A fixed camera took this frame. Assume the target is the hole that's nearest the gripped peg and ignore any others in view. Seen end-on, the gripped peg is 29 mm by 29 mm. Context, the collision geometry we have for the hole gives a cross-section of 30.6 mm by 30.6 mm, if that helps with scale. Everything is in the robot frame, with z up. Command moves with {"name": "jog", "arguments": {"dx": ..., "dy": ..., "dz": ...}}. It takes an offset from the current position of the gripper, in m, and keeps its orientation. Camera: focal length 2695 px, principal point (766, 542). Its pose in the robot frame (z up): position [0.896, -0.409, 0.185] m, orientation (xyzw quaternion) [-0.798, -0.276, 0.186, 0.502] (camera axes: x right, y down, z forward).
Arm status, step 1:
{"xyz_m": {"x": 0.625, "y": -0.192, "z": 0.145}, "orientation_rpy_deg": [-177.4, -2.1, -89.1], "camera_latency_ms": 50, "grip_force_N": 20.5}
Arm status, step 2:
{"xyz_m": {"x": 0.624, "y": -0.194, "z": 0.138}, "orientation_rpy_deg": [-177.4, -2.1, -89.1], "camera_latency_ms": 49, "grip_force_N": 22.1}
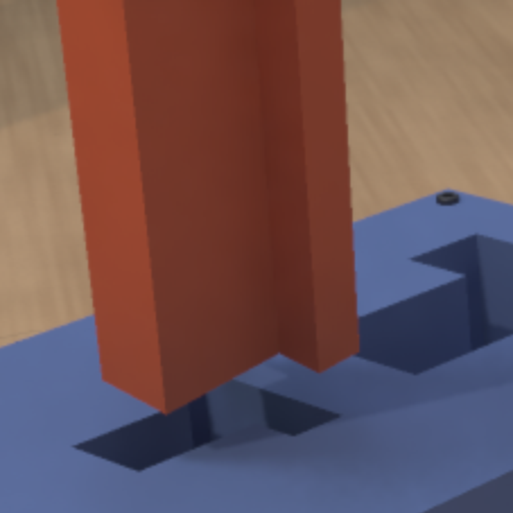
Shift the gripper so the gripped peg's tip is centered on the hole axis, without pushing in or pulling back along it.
{"name": "jog", "arguments": {"dx": -0.002, "dy": -0.003, "dz": 0.000}}

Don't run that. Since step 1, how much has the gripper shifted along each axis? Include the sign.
{"x": -0.001, "y": -0.002, "z": -0.007}

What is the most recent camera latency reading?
49 ms
